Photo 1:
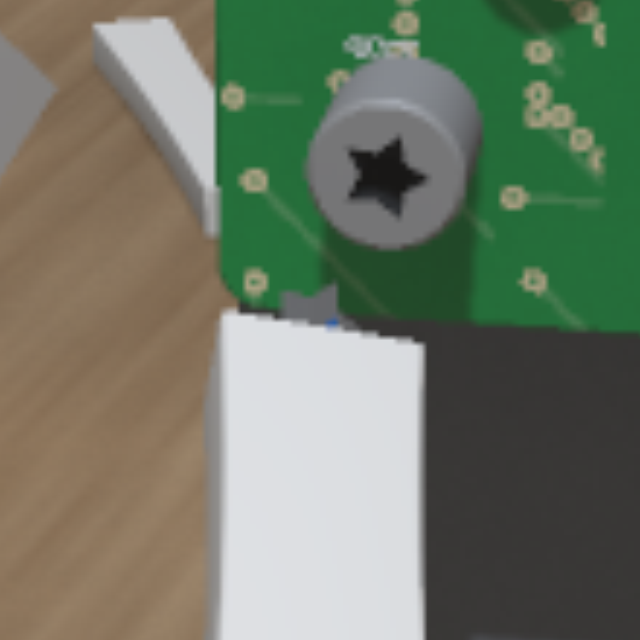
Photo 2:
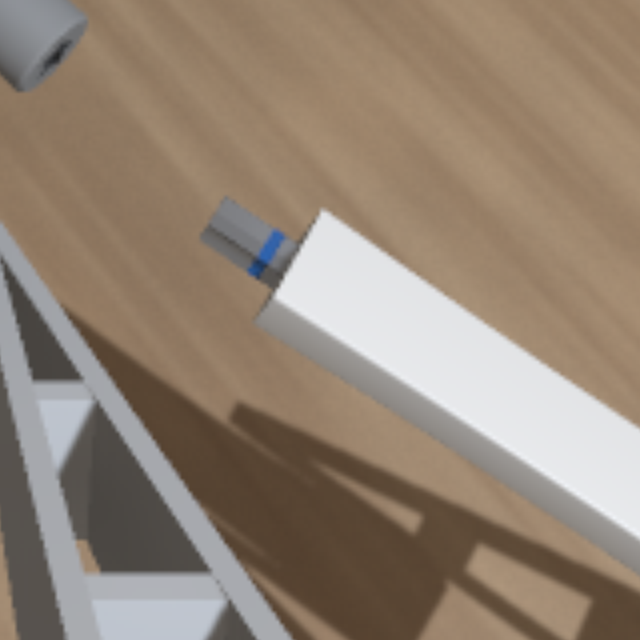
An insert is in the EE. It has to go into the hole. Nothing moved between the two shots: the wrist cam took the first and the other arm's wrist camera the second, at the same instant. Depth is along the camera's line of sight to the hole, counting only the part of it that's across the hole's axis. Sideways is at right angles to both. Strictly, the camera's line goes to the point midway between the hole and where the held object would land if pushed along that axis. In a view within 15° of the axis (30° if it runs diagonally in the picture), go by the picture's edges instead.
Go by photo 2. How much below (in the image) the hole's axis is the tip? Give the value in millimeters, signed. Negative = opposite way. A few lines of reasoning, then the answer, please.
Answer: Tip at (213, 215), hole at (55, 56)
Gap along the axis ≈ 19.4 mm
Pushed straight in, it lands at (48, 66)
Its miss has a component of 12.1 px down in the image
Scale that way ≈ 10.77 px/mm
Offset = 12.1 / 10.77 = 1.1 mm
Final answer: 1.1
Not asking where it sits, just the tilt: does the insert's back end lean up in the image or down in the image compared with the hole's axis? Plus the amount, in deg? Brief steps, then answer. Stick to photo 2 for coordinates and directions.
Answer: Tip at (213, 215)
30 mm back along its center line: (542, 435)
If it were straight, that would be at (513, 486)
The difference has a component of 57.3 px up in the image
At about 12.48 px/mm, that's 57.3 / 12.48 = 4.6 mm
Its back end leans asin(4.6 / 30) = 9° that way, so its tip points down in the image
Final answer: 9° up
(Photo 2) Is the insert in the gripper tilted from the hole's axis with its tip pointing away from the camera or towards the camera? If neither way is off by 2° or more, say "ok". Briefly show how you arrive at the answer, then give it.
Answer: If it were straight, the insert would be seen about 86° from end-on
It's seen about 91° from end-on
Its back end leans 91 - 86 = 5° away from the camera, so its tip points towards the camera
Final answer: towards
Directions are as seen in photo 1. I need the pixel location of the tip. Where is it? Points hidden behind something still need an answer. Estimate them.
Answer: (313, 319)
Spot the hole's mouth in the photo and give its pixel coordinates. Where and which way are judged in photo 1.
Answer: (384, 177)
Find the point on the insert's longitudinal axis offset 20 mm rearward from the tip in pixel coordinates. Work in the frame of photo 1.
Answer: (313, 494)
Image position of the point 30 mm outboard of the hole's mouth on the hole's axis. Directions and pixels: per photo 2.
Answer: (321, 295)
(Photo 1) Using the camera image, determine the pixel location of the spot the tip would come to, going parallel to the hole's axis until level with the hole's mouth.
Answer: (370, 189)
